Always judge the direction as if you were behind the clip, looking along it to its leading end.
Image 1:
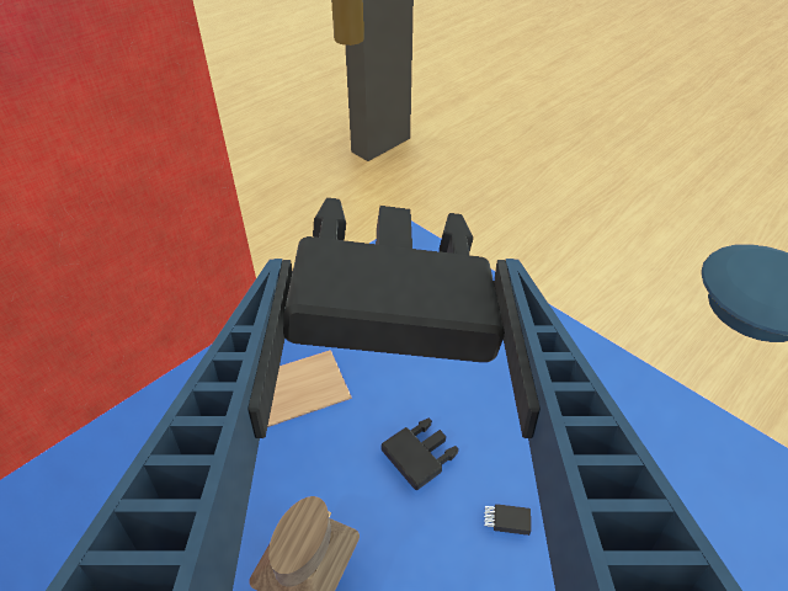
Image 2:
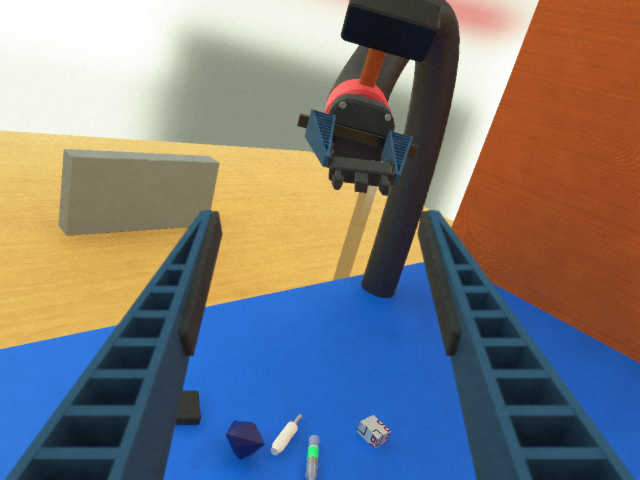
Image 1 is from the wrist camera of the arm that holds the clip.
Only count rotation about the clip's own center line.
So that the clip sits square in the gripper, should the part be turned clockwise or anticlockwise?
Anticlockwise
